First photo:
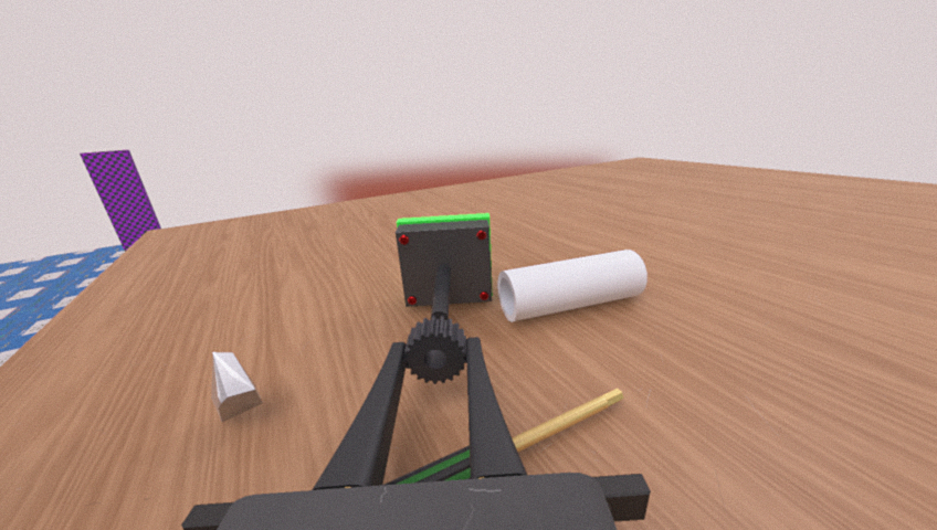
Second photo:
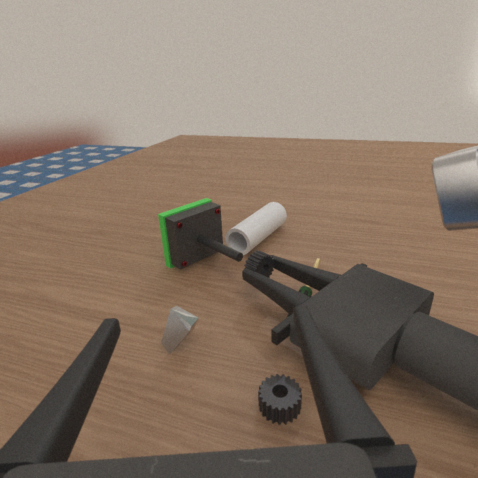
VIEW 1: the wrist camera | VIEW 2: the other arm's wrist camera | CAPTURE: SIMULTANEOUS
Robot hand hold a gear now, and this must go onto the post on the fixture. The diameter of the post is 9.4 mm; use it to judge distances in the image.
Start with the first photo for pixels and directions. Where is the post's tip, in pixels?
(439, 318)
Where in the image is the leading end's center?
(437, 341)
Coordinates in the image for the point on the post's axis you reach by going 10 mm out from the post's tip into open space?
(438, 329)
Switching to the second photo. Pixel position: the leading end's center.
(254, 264)
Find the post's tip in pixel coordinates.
(239, 257)
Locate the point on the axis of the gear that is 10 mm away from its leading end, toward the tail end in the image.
(262, 267)
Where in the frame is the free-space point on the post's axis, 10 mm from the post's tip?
(246, 260)
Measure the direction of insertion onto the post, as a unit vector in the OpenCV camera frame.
[-0.70, -0.29, 0.65]
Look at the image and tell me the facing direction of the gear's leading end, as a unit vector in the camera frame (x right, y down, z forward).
[-0.70, -0.29, 0.65]
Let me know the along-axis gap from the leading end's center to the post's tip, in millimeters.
20 mm
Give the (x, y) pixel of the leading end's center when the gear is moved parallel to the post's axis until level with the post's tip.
(239, 257)
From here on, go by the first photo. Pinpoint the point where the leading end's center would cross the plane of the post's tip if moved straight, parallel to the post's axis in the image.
(439, 318)
